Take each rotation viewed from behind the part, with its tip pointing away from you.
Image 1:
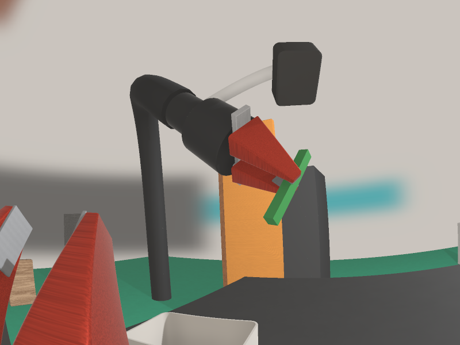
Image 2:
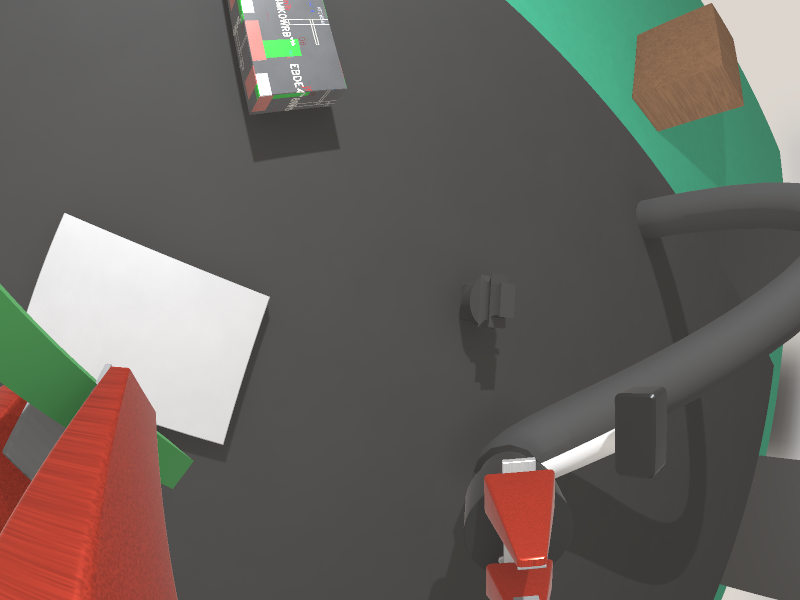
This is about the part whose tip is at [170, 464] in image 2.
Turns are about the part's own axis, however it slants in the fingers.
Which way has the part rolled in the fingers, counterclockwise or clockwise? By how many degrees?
Clockwise, 30 deg
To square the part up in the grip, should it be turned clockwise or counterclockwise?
Counterclockwise
